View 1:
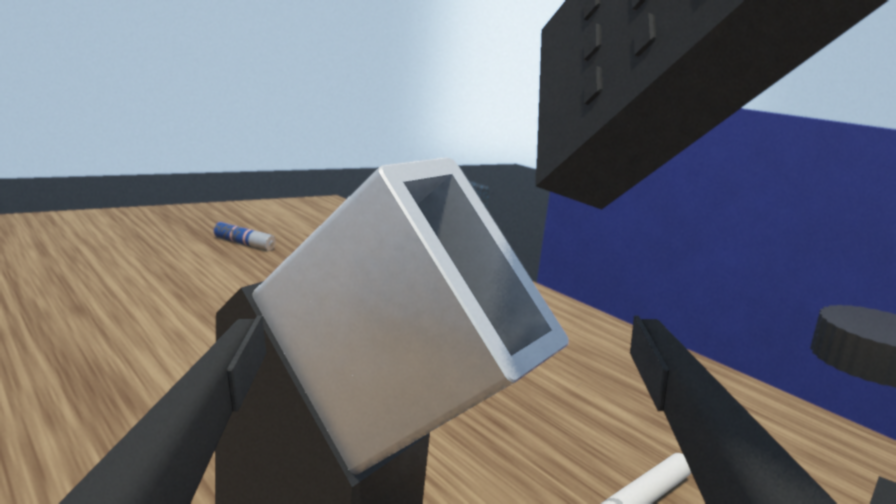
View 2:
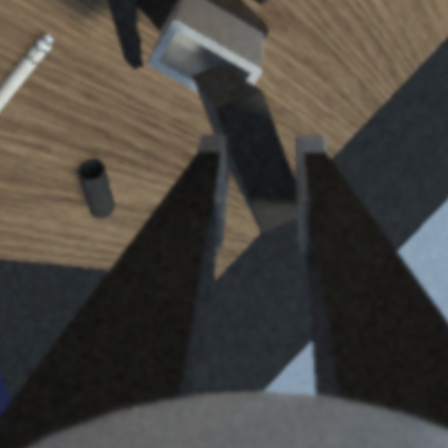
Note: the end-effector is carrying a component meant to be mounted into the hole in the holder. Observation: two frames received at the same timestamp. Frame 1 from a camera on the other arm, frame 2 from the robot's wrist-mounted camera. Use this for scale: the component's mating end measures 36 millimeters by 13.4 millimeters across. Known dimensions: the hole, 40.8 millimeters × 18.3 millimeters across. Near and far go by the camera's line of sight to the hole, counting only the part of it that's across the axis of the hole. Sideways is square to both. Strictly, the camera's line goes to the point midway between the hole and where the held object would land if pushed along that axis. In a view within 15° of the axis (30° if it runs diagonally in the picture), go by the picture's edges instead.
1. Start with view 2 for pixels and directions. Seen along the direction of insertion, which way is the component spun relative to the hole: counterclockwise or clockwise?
It's spun clockwise.

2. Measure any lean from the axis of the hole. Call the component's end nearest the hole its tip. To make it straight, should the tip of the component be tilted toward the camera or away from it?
The tip should be tilted 20° toward the camera.

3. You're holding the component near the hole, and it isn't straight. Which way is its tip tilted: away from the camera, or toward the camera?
away

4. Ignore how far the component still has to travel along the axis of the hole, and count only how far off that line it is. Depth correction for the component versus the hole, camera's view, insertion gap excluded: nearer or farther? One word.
nearer

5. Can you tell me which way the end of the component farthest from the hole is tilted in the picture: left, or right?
Right

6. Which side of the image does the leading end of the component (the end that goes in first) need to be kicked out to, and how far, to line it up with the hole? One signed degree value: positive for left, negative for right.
-6°

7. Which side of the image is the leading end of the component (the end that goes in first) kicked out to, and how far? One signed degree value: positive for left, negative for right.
6°

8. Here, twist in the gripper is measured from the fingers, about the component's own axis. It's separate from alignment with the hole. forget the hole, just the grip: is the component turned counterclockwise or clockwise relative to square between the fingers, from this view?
counterclockwise

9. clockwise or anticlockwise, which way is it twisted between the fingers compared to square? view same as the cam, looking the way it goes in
anticlockwise

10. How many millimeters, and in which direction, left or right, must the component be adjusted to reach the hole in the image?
10.3 mm, left

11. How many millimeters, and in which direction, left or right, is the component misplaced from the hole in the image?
10.3 mm, right

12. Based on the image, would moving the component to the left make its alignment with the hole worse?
No
